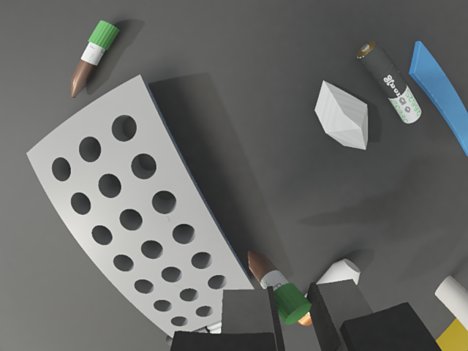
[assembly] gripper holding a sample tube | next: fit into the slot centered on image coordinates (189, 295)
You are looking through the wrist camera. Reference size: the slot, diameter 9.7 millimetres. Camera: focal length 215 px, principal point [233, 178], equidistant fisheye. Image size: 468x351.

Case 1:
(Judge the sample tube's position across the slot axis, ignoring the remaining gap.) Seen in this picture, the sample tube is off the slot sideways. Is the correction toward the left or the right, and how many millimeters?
Toward the left, 33 mm
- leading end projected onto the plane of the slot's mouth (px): [246, 246]

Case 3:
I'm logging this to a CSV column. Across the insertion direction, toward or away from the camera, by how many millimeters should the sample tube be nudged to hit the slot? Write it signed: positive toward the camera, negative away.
-20

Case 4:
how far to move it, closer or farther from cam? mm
farther, 20 mm
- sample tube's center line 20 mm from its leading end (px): [273, 283]
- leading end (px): [250, 251]
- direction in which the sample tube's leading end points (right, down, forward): [-0.38, -0.33, 0.86]

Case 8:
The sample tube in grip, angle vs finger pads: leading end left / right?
left

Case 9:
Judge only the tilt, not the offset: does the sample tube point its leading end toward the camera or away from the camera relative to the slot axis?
toward

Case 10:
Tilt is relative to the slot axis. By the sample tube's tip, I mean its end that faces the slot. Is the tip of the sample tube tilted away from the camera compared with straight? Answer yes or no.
no
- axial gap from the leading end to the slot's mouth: 5 mm

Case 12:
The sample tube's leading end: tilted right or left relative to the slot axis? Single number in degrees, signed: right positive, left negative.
-7

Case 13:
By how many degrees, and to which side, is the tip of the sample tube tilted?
7° to the left
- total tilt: 10°
